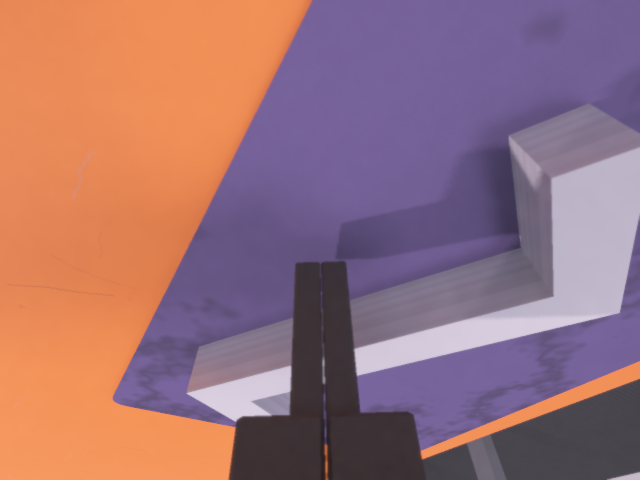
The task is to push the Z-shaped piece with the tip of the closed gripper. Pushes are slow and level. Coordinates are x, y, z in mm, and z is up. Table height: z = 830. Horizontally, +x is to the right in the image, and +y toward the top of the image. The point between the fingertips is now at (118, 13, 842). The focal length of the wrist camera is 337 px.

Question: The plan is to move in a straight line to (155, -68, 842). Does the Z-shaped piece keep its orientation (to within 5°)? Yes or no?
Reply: No
